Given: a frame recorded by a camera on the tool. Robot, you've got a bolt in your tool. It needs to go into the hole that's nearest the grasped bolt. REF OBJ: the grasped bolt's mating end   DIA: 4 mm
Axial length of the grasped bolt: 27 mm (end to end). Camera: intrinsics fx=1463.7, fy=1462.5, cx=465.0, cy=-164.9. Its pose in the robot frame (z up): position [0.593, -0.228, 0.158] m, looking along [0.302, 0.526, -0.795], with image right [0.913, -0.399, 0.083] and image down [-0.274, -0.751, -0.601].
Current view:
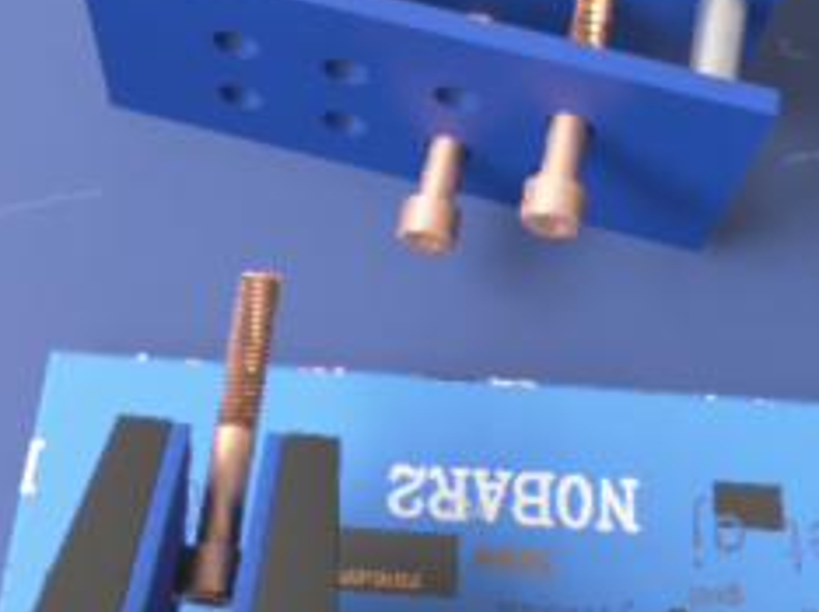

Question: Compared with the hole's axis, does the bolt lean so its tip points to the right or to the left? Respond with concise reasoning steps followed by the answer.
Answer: Tip at (261, 279)
20 mm back along its center line: (223, 507)
If it were straight, that would be at (189, 501)
The difference has a component of 34.1 px to the right
At about 11.73 px/mm, that's 34.1 / 11.73 = 2.9 mm
Its tail end leans asin(2.9 / 20) = 8° that way, so its tip points to the left
Answer: Left

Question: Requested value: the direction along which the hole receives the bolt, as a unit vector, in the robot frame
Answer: [0.60, 0.80, 0.00]

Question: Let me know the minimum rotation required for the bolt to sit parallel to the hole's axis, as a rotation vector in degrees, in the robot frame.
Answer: [0, 0, -8]

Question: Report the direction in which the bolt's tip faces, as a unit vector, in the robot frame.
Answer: [0.47, 0.88, 0.00]

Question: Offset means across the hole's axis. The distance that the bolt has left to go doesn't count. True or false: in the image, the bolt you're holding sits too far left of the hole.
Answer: True
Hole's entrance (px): (346, 71)
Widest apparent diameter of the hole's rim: 49 px
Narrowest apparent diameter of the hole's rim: 23 px
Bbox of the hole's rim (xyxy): [322, 58, 369, 84]
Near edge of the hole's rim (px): (349, 60)
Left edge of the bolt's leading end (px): (240, 275)
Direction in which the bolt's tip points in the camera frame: [0.08, -0.79, 0.61]
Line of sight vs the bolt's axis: 70°
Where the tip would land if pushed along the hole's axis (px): (329, 66)
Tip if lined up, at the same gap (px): (279, 284)
